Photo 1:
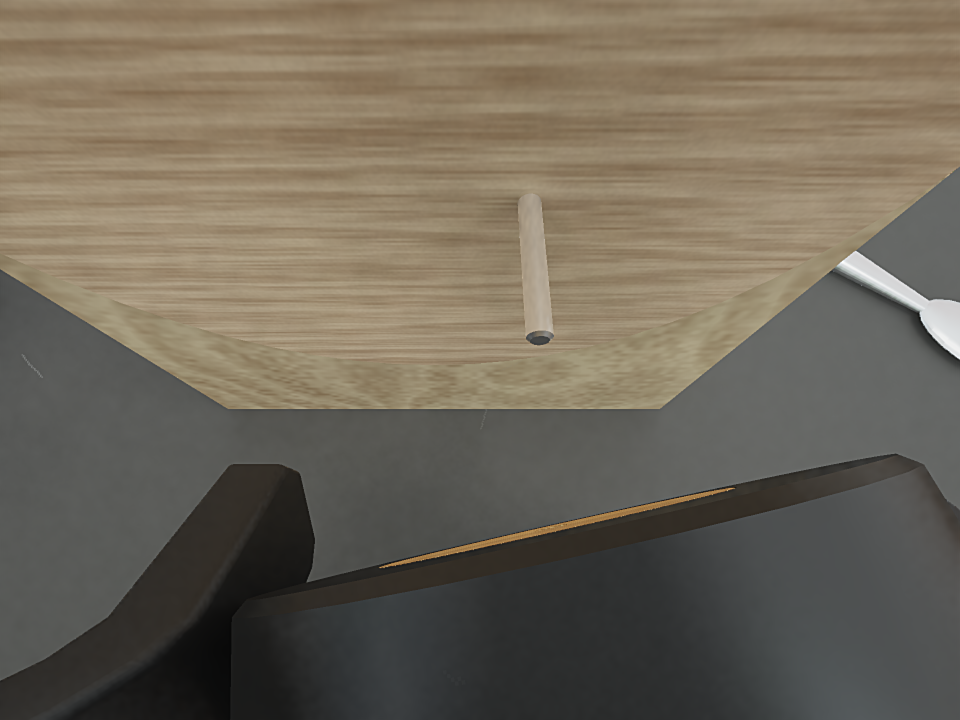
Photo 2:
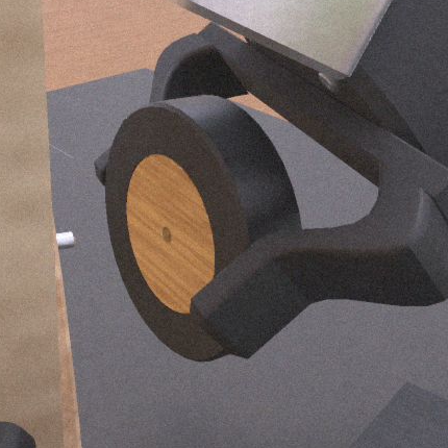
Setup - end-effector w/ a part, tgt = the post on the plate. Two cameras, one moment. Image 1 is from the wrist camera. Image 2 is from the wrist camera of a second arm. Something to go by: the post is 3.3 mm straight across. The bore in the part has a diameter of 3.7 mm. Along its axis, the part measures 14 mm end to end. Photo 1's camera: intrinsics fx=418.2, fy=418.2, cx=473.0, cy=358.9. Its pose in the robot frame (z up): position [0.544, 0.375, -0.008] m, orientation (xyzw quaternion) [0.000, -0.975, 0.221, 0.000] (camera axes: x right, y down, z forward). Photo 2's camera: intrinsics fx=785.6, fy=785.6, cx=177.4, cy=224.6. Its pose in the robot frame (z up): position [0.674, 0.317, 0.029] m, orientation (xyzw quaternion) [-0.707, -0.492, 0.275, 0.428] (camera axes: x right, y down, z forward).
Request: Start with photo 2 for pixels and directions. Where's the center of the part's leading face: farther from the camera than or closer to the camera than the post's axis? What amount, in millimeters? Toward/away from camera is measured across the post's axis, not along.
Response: 1.4 mm farther
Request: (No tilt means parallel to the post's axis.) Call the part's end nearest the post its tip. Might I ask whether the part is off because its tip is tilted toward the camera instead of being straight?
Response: Yes
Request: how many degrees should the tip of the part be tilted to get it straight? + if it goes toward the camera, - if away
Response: -11.4°
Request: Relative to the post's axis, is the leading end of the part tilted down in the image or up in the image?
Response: Down
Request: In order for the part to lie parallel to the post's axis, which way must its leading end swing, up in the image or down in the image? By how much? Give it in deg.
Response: 3.9° up
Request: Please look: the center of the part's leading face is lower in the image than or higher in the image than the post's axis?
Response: Lower
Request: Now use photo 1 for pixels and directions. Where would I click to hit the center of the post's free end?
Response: (540, 340)
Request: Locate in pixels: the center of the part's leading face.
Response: (550, 527)
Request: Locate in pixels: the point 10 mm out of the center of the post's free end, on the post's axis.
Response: (546, 421)
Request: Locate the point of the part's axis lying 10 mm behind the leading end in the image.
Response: (579, 638)
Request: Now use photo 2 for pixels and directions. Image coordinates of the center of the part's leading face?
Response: (166, 235)
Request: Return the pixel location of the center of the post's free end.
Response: (74, 239)
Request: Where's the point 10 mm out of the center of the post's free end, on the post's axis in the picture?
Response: (120, 232)
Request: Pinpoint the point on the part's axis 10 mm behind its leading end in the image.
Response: (204, 225)
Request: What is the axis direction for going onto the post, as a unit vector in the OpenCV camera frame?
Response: [-0.93, 0.15, -0.33]
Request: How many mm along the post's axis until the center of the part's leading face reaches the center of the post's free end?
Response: 20.6 mm
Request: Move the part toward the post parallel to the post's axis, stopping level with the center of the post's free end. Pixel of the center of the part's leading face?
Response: (74, 250)
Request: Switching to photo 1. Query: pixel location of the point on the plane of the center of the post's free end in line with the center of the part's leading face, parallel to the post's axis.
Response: (537, 350)
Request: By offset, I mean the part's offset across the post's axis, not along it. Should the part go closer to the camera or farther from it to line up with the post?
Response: Closer
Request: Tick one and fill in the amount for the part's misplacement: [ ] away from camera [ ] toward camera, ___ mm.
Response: Away from camera, 2.6 mm
